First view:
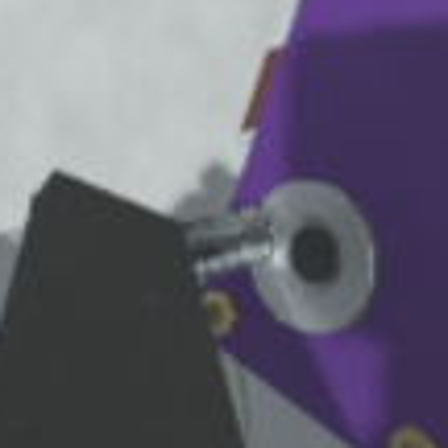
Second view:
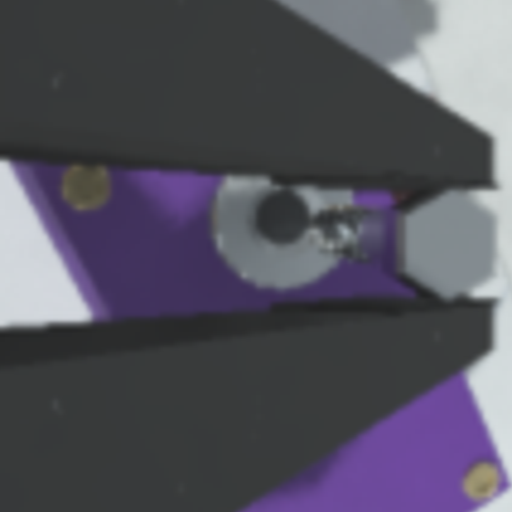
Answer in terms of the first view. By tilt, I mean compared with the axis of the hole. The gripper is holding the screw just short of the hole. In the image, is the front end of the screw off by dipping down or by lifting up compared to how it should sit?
up
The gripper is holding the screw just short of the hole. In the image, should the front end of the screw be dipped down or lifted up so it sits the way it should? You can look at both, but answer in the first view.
down
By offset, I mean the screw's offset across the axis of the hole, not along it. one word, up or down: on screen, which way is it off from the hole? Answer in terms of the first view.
up
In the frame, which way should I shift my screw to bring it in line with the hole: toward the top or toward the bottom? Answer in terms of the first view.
bottom
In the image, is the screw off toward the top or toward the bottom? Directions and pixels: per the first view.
Top
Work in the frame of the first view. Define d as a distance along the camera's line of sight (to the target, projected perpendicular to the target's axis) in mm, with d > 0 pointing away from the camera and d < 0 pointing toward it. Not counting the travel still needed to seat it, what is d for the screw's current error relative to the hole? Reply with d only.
1.7
